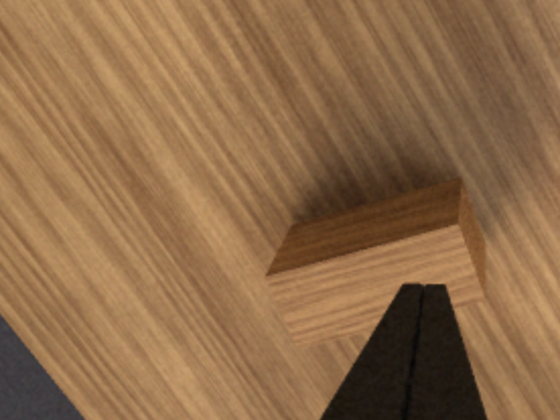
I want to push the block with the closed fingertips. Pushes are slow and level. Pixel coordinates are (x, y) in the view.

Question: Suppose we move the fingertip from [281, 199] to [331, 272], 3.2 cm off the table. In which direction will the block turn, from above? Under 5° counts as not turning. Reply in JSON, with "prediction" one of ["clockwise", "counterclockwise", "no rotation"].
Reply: {"prediction": "counterclockwise"}

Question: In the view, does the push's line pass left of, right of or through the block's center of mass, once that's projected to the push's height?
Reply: Left of it

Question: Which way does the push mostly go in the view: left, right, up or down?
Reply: down
